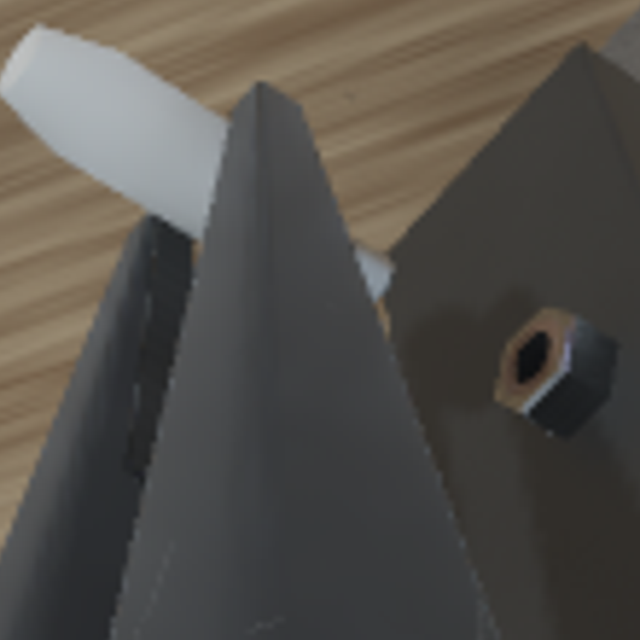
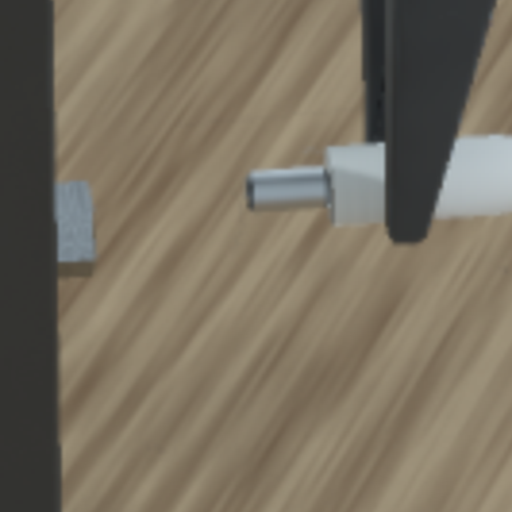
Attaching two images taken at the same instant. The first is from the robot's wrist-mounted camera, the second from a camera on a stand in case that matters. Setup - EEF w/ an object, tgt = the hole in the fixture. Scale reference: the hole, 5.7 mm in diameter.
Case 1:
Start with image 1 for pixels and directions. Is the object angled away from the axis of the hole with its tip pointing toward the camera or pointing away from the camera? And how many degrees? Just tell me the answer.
away, 2°
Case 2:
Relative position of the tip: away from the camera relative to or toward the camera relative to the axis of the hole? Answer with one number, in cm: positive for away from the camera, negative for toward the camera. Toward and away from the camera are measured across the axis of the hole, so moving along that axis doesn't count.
-0.38
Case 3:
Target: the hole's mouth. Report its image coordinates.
(532, 357)
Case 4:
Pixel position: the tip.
(379, 286)
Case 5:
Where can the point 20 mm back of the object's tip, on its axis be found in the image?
(210, 179)
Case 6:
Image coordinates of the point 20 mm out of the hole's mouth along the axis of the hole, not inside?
(375, 261)
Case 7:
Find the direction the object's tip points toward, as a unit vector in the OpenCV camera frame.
[0.78, 0.52, 0.35]
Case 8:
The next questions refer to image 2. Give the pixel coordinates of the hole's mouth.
(92, 228)
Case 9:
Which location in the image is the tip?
(245, 192)
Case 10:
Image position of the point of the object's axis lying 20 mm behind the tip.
(398, 181)
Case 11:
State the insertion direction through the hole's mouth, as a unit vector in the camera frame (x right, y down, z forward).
[-0.97, 0.08, -0.21]
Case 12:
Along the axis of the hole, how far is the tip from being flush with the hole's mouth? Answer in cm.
2.00 cm
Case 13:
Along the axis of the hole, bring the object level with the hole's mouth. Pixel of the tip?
(91, 203)
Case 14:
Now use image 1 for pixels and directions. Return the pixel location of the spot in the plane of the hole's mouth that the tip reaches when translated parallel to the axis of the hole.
(540, 383)
